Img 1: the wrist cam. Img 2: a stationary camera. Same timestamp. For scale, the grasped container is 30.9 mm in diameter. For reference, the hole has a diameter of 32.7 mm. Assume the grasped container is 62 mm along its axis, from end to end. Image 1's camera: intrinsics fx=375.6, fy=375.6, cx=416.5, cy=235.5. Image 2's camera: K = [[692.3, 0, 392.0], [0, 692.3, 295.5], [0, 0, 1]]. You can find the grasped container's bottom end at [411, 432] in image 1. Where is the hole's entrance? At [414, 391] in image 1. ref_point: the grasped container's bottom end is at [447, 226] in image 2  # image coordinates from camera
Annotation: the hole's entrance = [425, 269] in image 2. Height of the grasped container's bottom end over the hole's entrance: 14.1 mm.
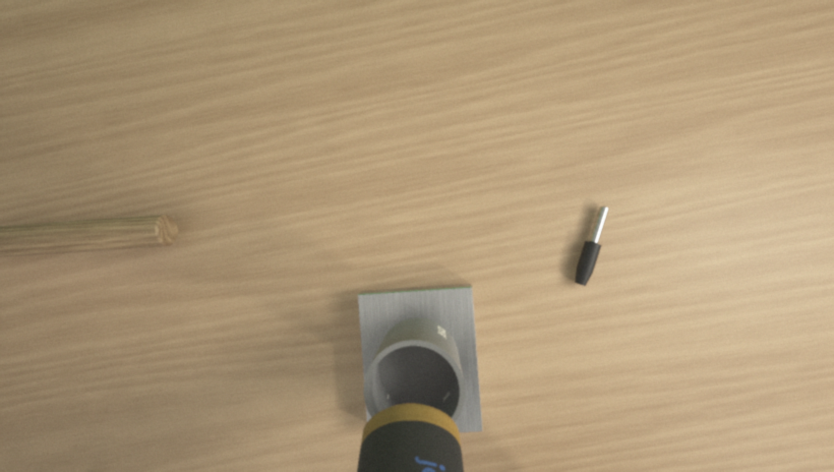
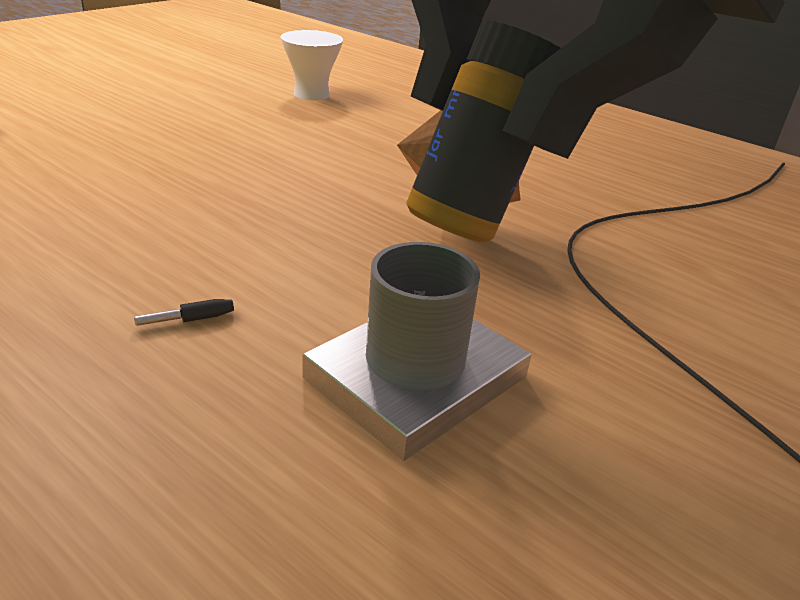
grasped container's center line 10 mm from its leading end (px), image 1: [410, 463]
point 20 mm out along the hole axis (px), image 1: [410, 418]
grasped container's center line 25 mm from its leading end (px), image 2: [477, 154]
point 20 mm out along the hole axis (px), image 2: [431, 215]
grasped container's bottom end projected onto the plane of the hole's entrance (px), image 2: [442, 262]
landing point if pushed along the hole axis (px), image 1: [413, 412]

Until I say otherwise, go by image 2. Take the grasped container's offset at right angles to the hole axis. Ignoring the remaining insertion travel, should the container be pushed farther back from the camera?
No.

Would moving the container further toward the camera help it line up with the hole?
Yes

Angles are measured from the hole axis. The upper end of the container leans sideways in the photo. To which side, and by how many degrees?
Right, 15.7°

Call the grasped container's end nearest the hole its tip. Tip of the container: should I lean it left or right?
Right.

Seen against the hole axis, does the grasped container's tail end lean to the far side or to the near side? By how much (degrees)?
far side, 20.7°

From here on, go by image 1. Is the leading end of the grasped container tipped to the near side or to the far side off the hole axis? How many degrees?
near side, 25.3°
